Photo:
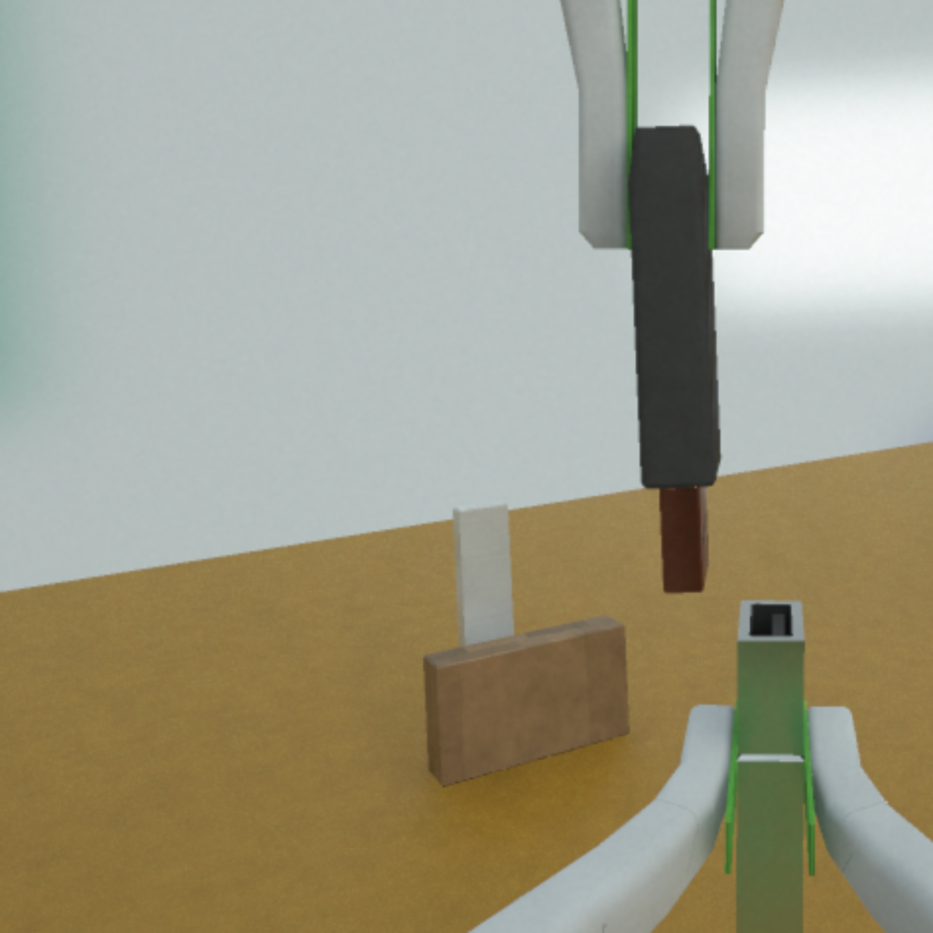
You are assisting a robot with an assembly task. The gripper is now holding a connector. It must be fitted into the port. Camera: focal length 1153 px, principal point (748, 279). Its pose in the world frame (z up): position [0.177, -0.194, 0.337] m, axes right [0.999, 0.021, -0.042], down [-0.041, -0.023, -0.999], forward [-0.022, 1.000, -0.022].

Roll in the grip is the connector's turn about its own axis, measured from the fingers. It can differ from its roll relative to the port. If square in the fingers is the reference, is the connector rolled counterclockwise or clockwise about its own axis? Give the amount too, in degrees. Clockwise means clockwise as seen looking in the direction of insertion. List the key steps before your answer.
Across its leading end, its midline runs from (667, 578) to (706, 577)
Square in the fingers, that would run from (667, 578) to (706, 577)
So it's rolled about 0°
Answer: 0 deg

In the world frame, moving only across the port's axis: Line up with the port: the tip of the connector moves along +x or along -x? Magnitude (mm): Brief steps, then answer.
Move right ≈ 9.9 mm, along [1.00, 0.04, -0.05]
Move farther from the camera ≈ 3.4 mm, along [-0.04, 1.00, 0.00]
x: 9.9 × 1.0 + 3.4 × -0.04 = 9.8 mm
Answer: +x, 9.8 mm

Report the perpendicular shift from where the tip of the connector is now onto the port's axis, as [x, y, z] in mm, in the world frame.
[9.7, 3.7, -0.5]

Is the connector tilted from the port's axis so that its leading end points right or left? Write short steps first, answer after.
Leading end at (687, 577)
50 mm back along its center line: (669, 145)
If it were straight, that would be at (688, 146)
The difference has a component of 18.9 px left
At about 8.71 px/mm, that's 18.9 / 8.71 = 2.2 mm
Its back end leans asin(2.2 / 50) = 3° that way, so its leading end points right
Answer: right

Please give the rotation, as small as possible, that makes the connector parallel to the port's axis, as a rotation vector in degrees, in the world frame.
[-1, 2, 0]

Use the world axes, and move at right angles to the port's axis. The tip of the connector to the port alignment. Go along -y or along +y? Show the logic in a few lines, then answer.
Move right ≈ 9.9 mm, along [1.00, 0.04, -0.05]
Move farther from the camera ≈ 3.4 mm, along [-0.04, 1.00, 0.00]
y: 9.9 × 0.04 + 3.4 × 1.0 = 3.8 mm
Answer: +y

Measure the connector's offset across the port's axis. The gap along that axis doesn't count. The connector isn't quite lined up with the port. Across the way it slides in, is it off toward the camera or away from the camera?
toward

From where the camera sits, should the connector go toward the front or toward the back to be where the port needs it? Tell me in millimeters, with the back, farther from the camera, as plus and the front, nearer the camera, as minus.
+3.4 mm
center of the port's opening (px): (771, 619)
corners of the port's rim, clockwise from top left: (751, 603), (791, 604), (792, 637), (749, 636)
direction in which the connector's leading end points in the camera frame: [0.04, 1.00, 0.03]
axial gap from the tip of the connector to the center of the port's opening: 6.0 mm
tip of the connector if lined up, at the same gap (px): (771, 569)
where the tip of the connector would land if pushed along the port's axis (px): (687, 628)
